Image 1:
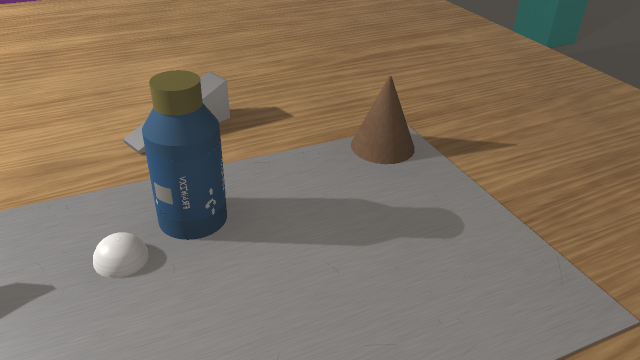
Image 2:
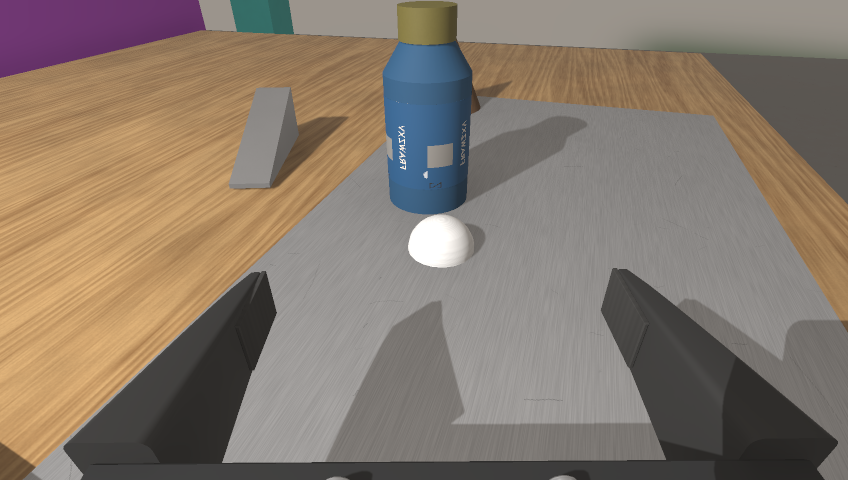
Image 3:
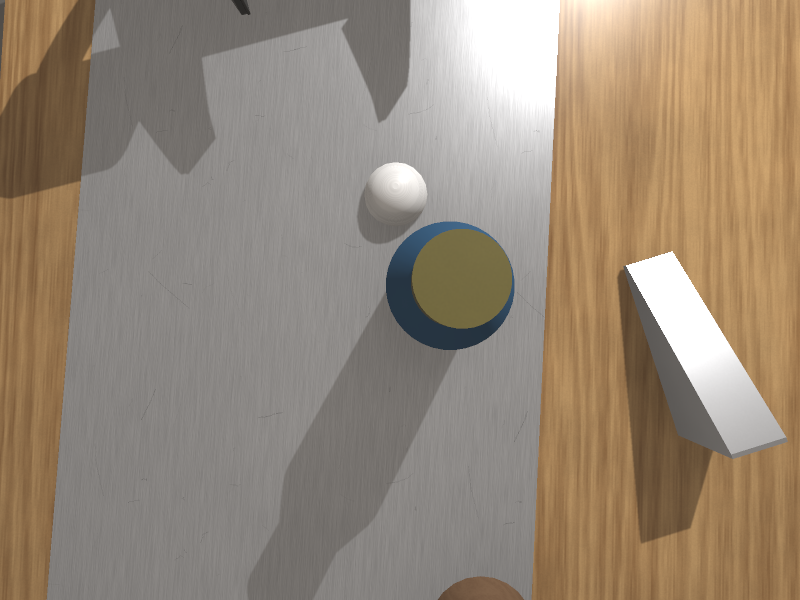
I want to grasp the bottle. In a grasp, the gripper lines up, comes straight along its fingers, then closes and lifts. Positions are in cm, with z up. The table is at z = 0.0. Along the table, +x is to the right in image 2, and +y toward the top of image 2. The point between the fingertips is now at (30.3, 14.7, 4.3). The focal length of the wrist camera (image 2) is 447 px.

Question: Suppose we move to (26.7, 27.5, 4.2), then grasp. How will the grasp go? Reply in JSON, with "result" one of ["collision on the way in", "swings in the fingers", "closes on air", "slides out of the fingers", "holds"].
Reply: {"result": "collision on the way in"}

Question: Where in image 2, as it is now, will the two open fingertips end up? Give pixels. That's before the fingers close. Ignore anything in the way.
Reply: (272, 132) and (451, 130)
